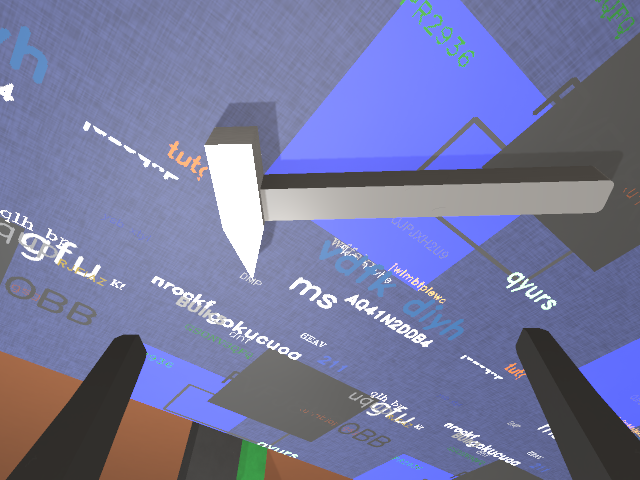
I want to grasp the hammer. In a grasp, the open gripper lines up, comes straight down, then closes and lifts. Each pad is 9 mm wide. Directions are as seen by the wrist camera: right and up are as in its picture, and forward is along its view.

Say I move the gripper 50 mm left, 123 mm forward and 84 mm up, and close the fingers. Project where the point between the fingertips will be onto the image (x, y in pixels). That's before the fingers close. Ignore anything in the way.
(236, 139)

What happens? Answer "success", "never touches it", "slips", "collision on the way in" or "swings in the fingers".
success
